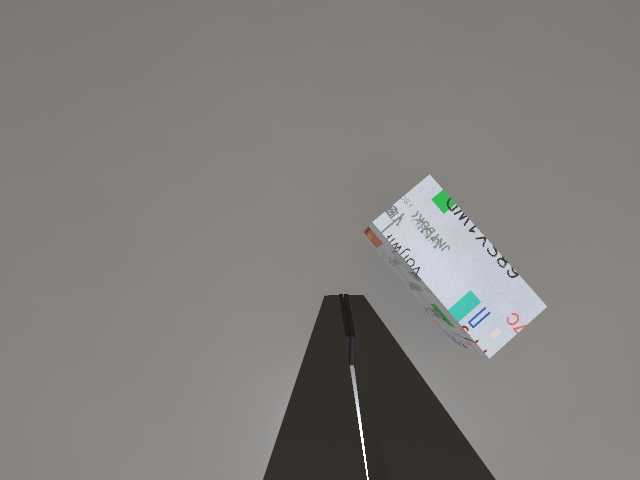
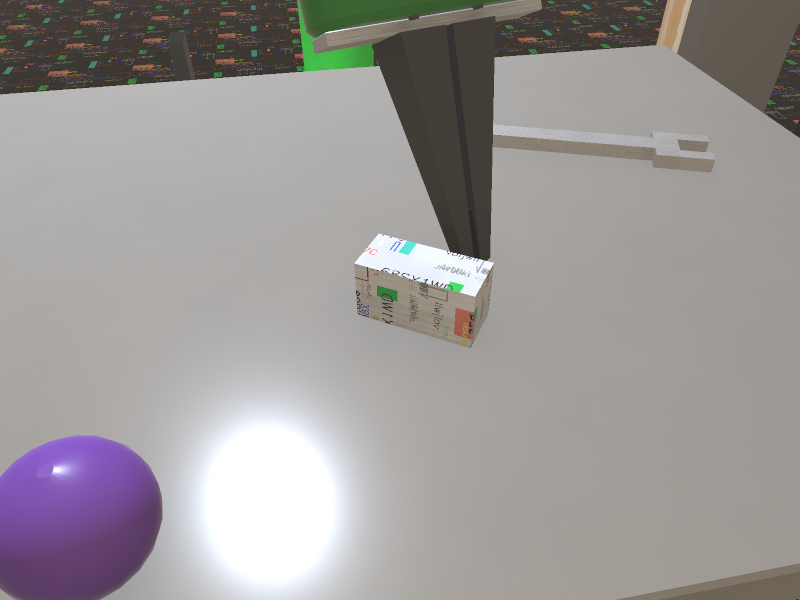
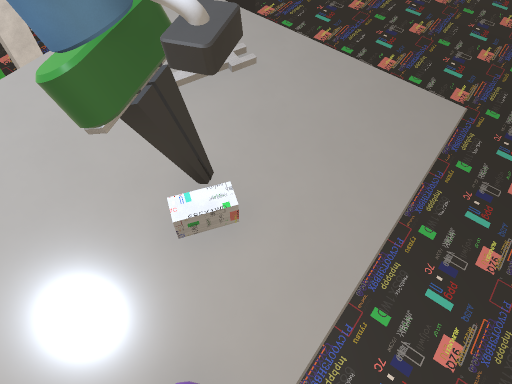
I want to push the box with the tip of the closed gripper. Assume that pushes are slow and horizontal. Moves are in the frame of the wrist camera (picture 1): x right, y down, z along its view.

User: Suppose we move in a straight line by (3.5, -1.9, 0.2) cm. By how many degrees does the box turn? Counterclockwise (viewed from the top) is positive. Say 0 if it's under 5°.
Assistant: -17
